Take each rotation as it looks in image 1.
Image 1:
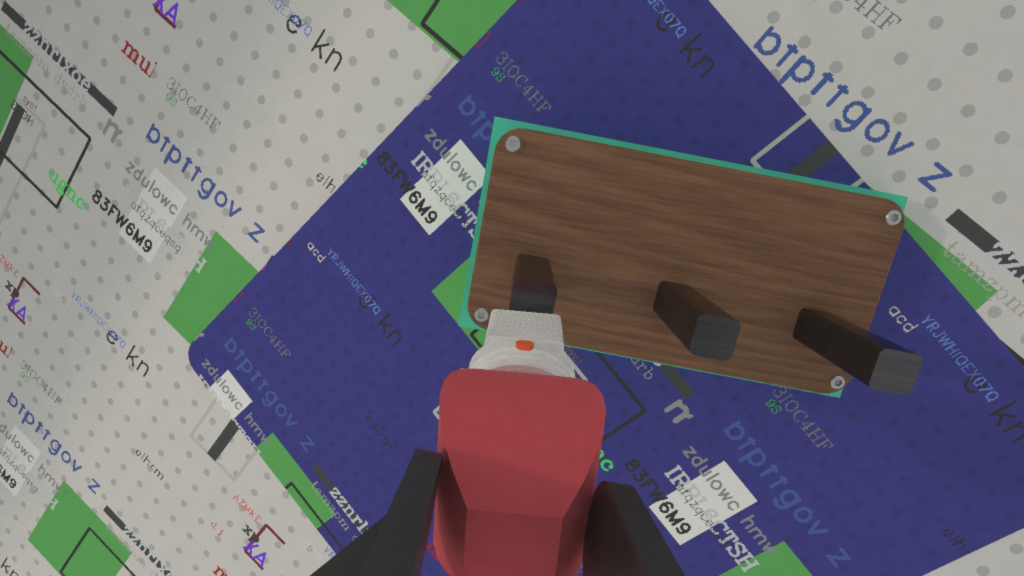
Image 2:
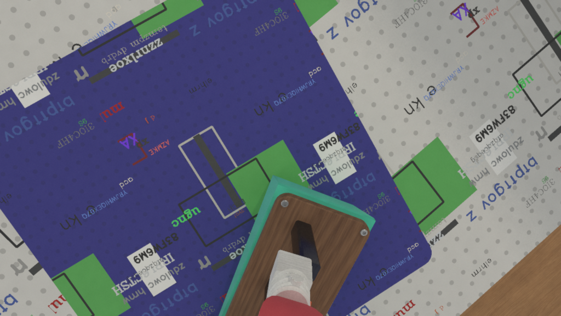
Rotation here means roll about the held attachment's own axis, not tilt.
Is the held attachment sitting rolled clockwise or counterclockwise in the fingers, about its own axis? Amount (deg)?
Counterclockwise, 6 degrees

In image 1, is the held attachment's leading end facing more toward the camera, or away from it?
Away

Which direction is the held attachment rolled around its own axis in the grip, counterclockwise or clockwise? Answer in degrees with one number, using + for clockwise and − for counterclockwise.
-6
